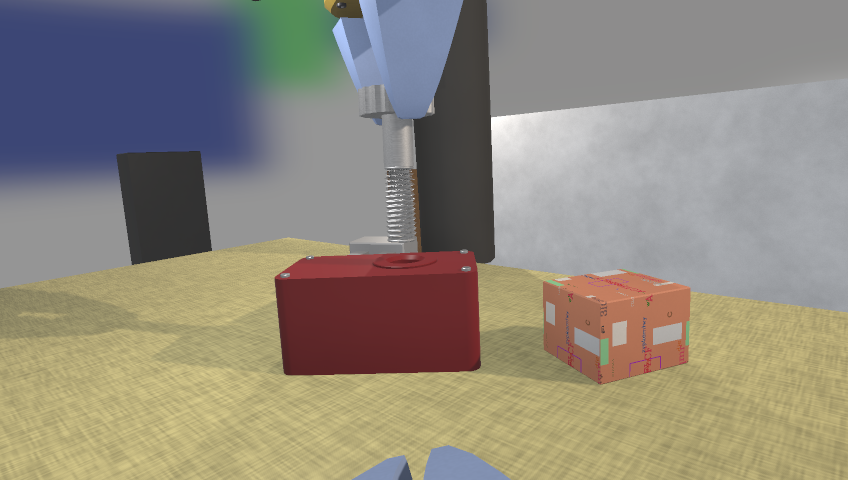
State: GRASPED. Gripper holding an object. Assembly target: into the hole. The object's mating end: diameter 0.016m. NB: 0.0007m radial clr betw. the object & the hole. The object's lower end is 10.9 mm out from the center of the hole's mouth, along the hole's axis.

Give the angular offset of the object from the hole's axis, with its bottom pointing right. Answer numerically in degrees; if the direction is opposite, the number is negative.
-1

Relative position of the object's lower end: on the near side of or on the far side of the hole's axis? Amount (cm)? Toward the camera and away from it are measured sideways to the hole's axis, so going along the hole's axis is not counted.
Can't tell exactly from this view: somewhere between 1.1 cm to the near side and 0.1 cm to the far side. A closer look or another angle would help.
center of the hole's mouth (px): x=405, y=259
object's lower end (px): x=401, y=240
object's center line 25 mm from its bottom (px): x=400, y=193
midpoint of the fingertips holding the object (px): x=398, y=122
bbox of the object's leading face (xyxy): [388, 238, 415, 242]
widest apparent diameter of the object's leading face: 27 px
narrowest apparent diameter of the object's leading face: 4 px
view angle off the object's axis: 81 deg
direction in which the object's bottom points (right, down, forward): [0.03, 0.99, 0.13]
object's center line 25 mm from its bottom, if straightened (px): x=399, y=193
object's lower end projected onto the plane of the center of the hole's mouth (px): x=403, y=260
